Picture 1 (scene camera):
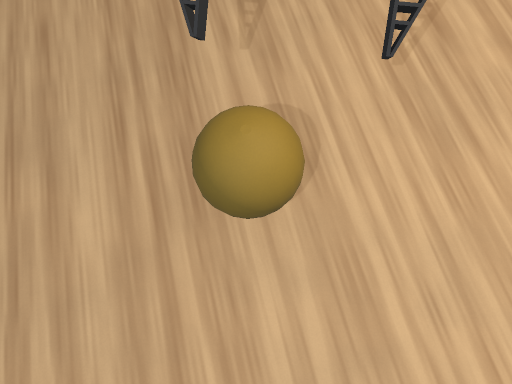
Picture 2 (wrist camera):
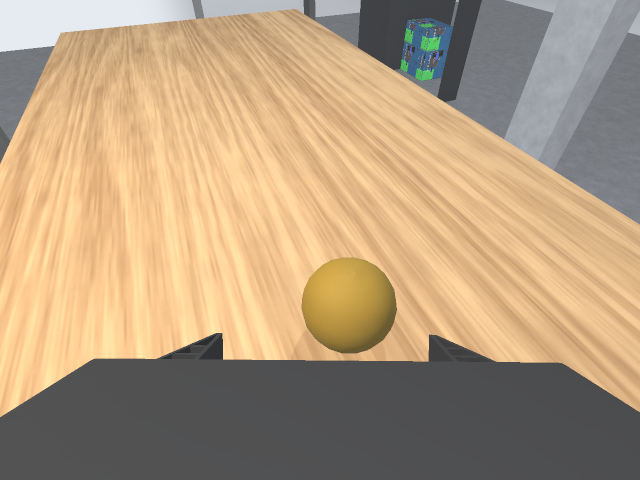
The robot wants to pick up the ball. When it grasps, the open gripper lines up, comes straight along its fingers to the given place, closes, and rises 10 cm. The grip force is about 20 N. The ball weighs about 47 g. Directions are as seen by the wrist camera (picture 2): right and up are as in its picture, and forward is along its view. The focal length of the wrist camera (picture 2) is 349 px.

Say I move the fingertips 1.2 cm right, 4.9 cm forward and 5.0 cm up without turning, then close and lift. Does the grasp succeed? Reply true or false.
false
